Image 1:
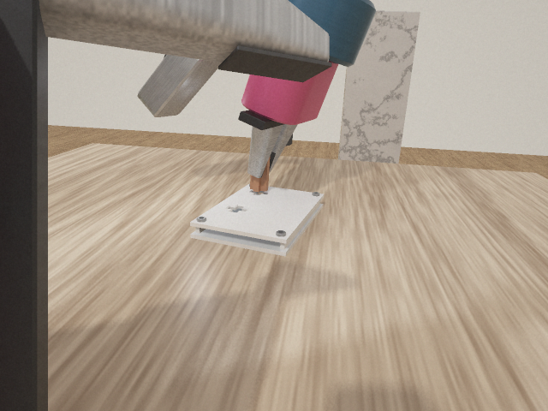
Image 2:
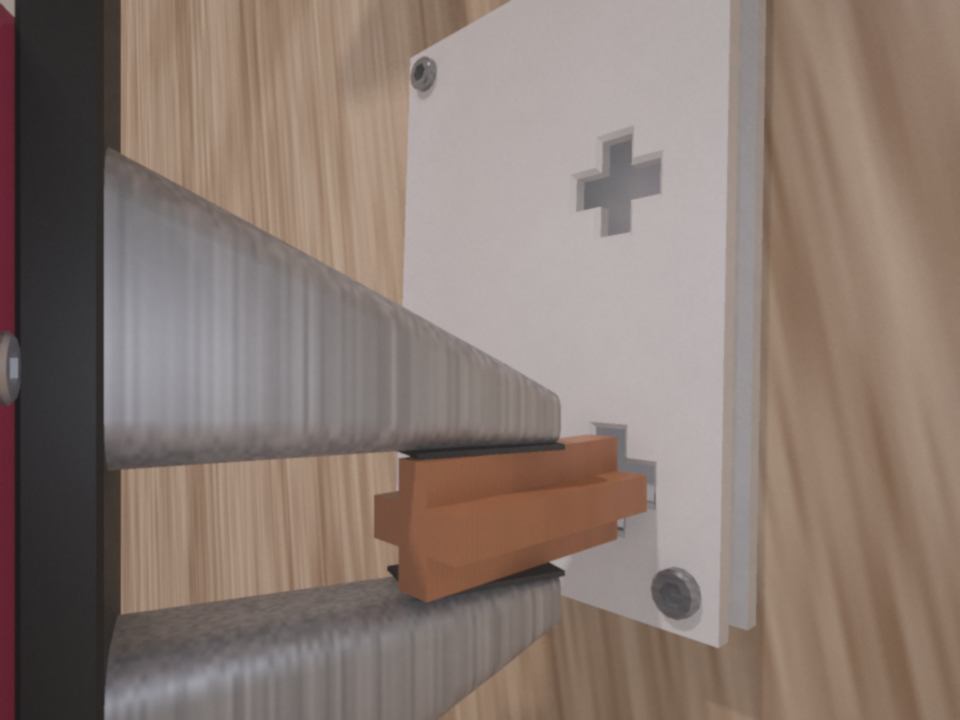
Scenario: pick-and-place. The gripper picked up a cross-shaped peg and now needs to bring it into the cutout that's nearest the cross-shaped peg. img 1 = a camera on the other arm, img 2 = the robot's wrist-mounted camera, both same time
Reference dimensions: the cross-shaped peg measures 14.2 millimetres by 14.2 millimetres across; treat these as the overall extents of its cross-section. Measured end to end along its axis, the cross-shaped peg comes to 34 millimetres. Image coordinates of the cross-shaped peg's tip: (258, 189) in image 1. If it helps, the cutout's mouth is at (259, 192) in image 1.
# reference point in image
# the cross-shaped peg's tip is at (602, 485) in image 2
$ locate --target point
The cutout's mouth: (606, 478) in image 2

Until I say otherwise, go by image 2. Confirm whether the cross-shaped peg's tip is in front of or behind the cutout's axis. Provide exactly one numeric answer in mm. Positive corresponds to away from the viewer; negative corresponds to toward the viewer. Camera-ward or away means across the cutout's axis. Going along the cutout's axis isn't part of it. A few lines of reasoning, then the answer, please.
Image 2: tip at (602, 485), cutout at (606, 478)
Image 1: tip at (258, 189), cutout at (259, 192)
Let g be the gap along the axis, d the offset away from image 2's camera, and s the offset downward in image 2
s ≈ 1.0 mm
In image 2 it looks 0.7 mm out along the axis: 0.57 g + 0.82 d - 0.01 s = 0.7
In image 1 it looks 2.1 mm out along the axis: 0.95 g - 0.04 d + 0.31 s = 2.1
Solving: g = 1.9 mm, d = -0.4 mm
=> -0.4

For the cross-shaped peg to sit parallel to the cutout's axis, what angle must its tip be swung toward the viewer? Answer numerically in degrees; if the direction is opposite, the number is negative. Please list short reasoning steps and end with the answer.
Tip at (602, 485)
30 mm back along its center line: (440, 522)
If it were straight, that would be at (443, 511)
The difference has a component of 4.3 px away from the viewer
At about 5.91 px/mm, that's 4.3 / 5.91 = 0.7 mm
Its tail end leans asin(0.7 / 30) = 1° that way, so its tip points toward the viewer
=> -1

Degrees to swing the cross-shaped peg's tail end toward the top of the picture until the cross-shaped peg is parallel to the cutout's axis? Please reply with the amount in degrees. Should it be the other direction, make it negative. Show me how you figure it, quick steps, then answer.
Tip at (602, 485)
30 mm back along its center line: (440, 522)
If it were straight, that would be at (443, 511)
The difference has a component of 9.8 px toward the bottom of the picture
At about 9.4 px/mm, that's 9.8 / 9.4 = 1.0 mm
Its tail end leans asin(1.0 / 30) = 2° that way, so its tip points toward the top of the picture
=> 2

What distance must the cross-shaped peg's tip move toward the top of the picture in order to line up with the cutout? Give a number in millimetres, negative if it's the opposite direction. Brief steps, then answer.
Tip at (602, 485), cutout at (606, 478)
Gap along the axis ≈ 1.9 mm
Pushed straight in, it lands at (610, 484)
Its miss has a component of 6.7 px toward the bottom of the picture
Scale that way ≈ 7.08 px/mm
Offset = 6.7 / 7.08 = 0.9 mm
=> 0.9

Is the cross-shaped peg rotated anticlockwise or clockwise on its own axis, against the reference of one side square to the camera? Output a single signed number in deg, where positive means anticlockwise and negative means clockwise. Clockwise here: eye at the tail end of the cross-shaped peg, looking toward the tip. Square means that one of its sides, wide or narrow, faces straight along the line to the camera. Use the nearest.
-18
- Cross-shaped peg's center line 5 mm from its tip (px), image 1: (259, 183)
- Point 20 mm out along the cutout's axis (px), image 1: (259, 168)
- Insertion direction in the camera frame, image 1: [-0.03, 0.94, 0.34]
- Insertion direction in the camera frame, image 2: [0.72, 0.04, 0.69]
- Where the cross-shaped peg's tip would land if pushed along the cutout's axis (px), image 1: (258, 191)
